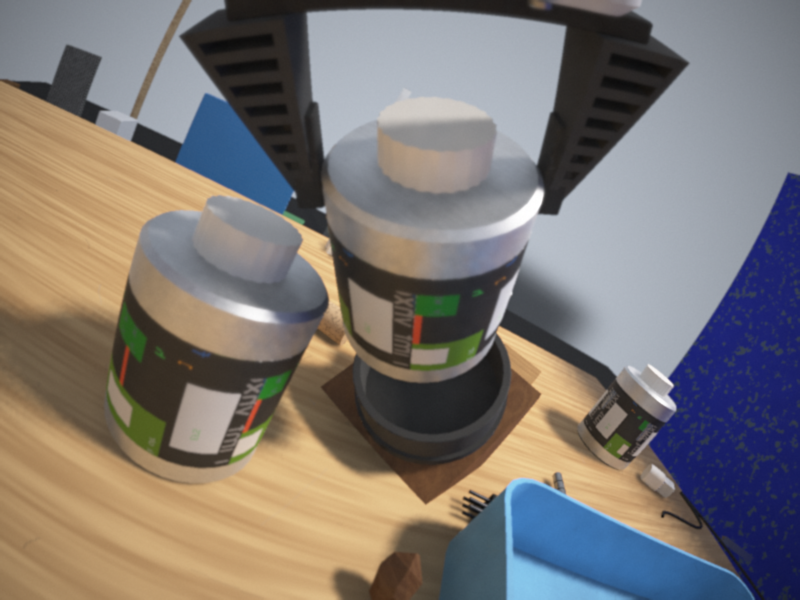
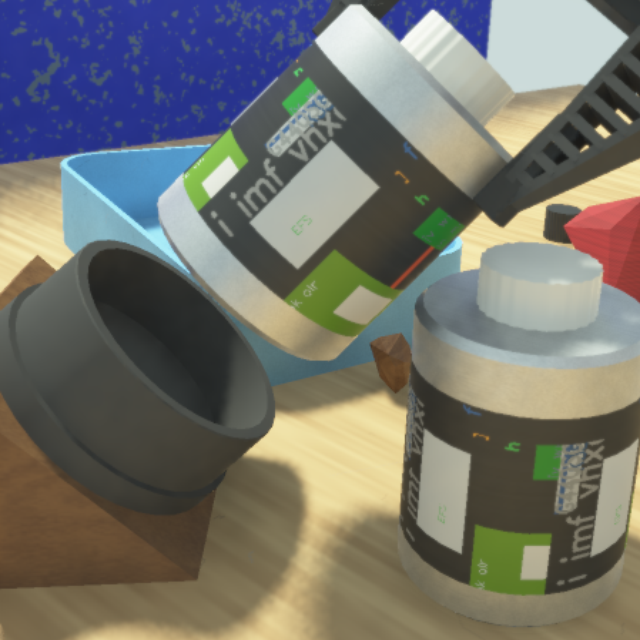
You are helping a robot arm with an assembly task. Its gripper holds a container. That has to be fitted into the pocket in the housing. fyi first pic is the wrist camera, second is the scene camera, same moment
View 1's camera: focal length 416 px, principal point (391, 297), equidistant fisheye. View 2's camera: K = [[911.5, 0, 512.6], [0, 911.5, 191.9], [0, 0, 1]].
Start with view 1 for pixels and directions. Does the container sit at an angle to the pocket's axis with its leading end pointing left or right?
left

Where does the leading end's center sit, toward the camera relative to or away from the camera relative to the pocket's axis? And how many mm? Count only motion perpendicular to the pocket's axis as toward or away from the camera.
away, 8 mm

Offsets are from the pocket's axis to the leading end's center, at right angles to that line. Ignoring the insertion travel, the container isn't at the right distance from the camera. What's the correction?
Bring it closer to the camera.
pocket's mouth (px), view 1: (432, 366)
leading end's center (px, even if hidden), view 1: (420, 315)
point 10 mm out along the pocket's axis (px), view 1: (432, 354)
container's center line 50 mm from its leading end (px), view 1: (429, 219)
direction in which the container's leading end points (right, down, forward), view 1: [0.00, 0.62, 0.79]
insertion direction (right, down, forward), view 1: [0.06, 0.62, 0.79]
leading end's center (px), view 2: (247, 280)
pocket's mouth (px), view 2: (183, 335)
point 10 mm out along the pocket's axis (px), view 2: (210, 312)
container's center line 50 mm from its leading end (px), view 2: (382, 145)
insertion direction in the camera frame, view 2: [-0.75, 0.66, 0.04]
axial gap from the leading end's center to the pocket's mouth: 27 mm
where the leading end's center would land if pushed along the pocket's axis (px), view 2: (172, 346)
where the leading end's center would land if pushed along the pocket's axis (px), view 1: (420, 349)

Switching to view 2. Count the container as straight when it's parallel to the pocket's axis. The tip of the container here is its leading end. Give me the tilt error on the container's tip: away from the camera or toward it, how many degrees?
Toward the camera, 2°

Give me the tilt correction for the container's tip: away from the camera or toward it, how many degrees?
Away from the camera, 2°
